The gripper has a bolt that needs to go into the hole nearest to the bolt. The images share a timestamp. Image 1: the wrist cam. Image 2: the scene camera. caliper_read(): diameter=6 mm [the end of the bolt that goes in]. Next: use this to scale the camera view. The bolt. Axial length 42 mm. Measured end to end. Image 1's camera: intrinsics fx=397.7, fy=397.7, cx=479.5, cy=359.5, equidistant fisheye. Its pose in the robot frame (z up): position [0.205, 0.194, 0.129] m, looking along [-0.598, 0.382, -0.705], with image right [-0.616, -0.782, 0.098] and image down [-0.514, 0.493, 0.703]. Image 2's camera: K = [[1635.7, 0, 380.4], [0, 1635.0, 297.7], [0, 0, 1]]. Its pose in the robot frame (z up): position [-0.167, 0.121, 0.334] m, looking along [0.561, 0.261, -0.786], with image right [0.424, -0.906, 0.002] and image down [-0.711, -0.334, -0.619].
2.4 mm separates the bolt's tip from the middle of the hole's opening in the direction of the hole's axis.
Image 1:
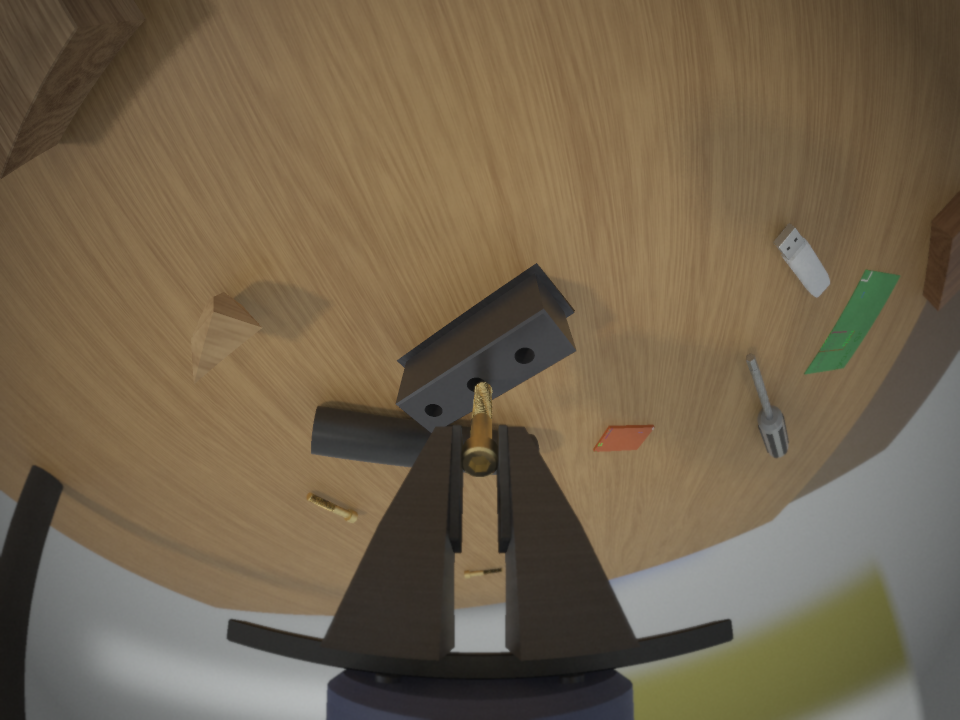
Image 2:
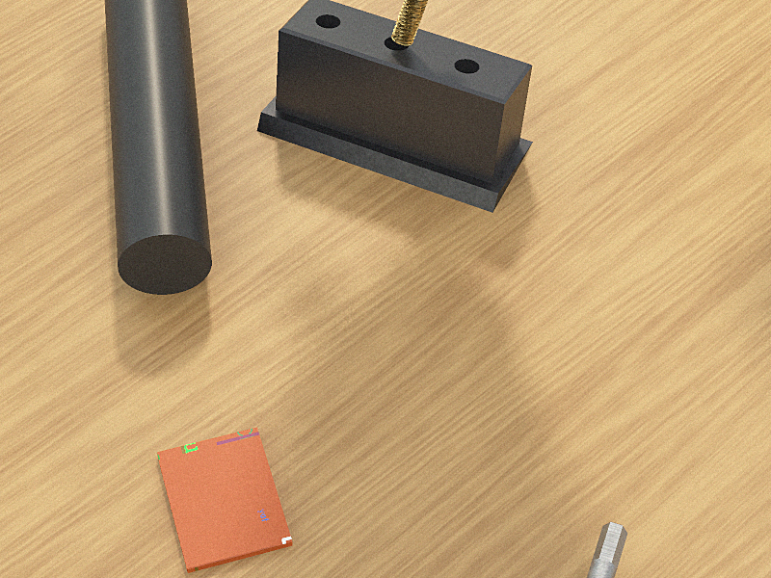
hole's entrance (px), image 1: (476, 384)
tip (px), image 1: (483, 389)
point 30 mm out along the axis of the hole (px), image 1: (474, 453)
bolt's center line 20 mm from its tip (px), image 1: (481, 419)
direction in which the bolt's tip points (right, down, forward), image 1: [0.03, -0.37, 0.93]
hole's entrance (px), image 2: (396, 43)
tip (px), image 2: (401, 40)
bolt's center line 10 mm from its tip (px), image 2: (413, 6)
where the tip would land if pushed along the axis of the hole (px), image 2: (400, 48)
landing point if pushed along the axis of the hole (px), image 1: (483, 384)
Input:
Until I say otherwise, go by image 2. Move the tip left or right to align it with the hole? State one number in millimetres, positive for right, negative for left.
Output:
-1.2
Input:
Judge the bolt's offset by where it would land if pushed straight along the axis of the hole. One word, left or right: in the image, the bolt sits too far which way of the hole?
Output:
right
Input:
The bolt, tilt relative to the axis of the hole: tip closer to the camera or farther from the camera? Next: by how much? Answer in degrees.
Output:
9° closer
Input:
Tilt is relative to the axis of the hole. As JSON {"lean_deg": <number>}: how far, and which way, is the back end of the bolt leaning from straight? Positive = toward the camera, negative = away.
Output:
{"lean_deg": -9}
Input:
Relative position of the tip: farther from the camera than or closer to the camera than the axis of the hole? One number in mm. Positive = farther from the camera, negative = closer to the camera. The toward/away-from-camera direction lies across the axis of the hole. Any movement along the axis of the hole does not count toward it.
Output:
-2.1
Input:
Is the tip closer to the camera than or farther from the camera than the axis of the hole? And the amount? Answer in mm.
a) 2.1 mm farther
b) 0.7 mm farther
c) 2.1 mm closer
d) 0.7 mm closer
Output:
c
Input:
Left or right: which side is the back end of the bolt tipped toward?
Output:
Right
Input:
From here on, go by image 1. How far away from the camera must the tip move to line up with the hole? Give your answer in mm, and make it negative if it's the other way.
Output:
0.0
